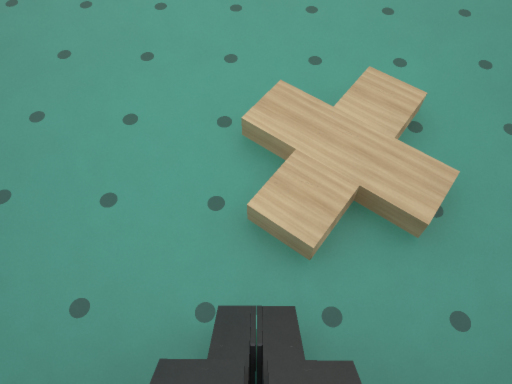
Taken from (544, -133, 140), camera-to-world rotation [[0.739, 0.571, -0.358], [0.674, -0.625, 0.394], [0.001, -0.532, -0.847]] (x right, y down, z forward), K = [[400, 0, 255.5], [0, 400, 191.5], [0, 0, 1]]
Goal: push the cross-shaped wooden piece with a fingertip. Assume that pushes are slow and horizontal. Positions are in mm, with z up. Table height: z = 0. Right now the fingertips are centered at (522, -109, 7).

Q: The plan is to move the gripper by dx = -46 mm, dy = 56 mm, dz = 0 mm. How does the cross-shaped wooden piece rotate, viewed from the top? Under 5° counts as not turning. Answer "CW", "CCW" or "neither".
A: CW

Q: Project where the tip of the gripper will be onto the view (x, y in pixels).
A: (264, 150)

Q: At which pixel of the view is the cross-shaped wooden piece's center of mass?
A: (343, 151)

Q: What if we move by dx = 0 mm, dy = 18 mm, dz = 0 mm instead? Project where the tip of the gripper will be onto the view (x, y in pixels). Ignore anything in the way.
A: (290, 287)
